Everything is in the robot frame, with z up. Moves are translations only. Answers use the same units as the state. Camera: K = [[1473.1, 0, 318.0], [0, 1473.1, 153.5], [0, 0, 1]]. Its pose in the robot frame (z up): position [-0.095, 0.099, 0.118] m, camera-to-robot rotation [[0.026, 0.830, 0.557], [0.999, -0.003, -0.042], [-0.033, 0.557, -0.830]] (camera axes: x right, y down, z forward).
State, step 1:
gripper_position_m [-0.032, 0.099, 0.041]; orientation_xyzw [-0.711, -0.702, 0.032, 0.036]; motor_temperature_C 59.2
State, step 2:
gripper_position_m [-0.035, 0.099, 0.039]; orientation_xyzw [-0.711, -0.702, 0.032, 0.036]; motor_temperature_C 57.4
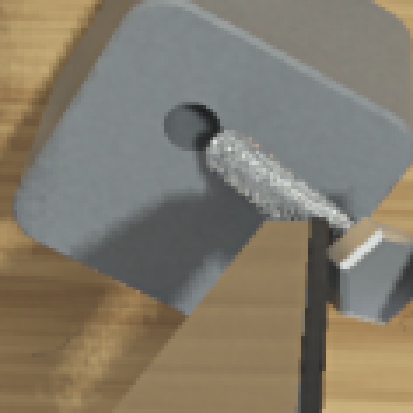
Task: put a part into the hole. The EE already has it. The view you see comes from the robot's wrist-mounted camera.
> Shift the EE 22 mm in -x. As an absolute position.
[-0.057, 0.099, 0.039]
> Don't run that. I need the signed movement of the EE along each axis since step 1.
[-0.003, 0.000, -0.002]
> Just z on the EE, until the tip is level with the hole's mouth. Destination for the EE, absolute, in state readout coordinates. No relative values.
[-0.035, 0.099, 0.037]
